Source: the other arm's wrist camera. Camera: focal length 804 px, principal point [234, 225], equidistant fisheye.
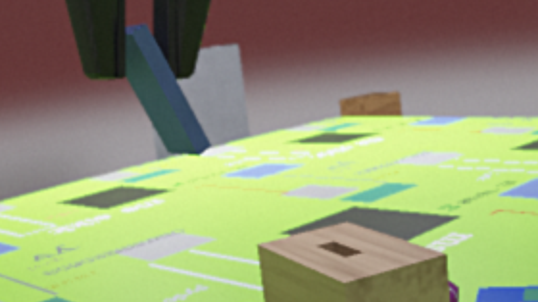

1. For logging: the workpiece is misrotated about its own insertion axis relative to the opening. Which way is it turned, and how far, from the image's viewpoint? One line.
counterclockwise 12 degrees
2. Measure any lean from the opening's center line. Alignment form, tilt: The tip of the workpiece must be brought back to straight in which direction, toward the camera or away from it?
The tip must be brought back 15° toward the camera.
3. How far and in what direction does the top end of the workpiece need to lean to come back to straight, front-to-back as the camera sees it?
15° away from the camera
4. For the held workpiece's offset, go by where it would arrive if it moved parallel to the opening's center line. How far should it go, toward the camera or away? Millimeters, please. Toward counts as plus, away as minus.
+6.1 mm
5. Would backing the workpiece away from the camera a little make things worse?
Yes
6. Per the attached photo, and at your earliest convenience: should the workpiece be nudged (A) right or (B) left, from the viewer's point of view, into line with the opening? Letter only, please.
A
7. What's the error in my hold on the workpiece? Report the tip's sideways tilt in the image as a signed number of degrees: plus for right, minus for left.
18°
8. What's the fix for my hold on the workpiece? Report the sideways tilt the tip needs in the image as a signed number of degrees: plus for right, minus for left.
-18°
